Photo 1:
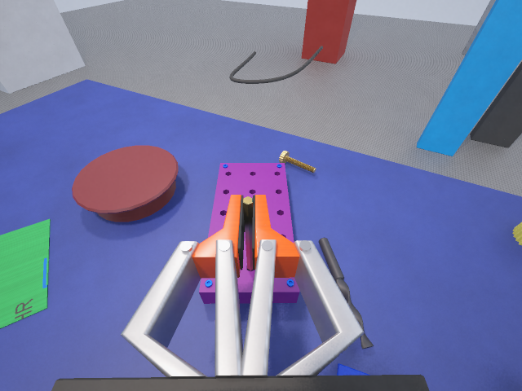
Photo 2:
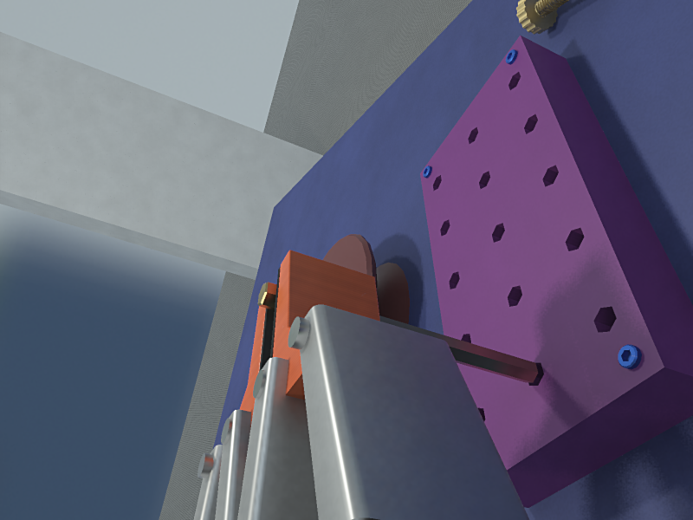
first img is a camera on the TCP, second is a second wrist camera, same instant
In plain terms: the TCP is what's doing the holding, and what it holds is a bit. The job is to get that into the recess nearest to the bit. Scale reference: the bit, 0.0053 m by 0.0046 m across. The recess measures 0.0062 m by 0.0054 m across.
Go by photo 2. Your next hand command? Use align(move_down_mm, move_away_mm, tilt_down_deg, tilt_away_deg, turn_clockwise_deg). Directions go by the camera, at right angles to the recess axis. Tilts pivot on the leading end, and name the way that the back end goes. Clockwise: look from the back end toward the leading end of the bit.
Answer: align(0.0, 0.0, 0, 0, 0)
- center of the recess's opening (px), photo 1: (250, 267)
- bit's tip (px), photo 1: (250, 266)
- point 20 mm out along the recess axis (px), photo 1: (250, 252)
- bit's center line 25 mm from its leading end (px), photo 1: (249, 246)
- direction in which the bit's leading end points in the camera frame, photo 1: [-0.01, 0.69, 0.73]
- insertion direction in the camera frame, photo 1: [0.00, 0.69, 0.73]
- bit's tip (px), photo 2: (531, 373)
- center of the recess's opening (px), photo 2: (535, 374)
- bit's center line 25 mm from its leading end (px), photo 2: (440, 346)
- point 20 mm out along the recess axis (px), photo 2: (463, 353)
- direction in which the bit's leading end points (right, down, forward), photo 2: [0.90, 0.30, 0.33]
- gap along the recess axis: 1.0 mm
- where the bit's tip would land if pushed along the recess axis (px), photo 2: (535, 374)
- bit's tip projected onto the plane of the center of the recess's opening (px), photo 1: (250, 267)
